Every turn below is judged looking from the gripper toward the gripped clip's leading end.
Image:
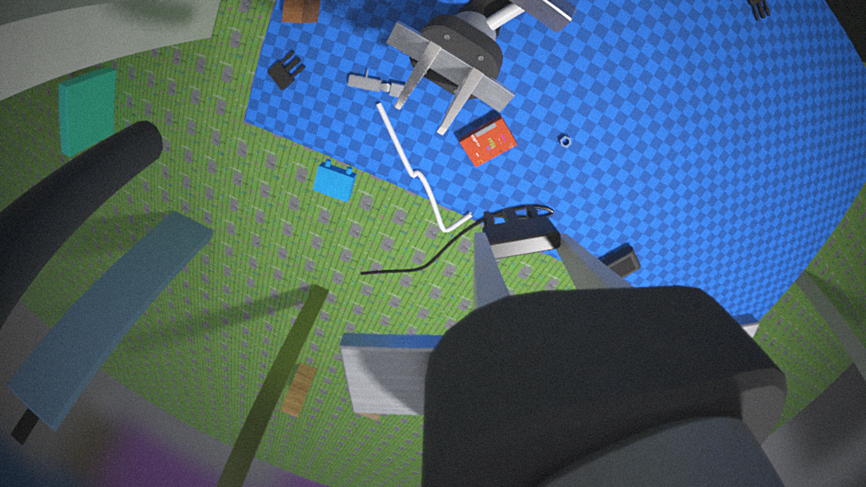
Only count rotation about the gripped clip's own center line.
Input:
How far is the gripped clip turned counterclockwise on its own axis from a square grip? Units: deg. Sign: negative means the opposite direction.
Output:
10
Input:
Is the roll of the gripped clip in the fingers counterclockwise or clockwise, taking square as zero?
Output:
counterclockwise
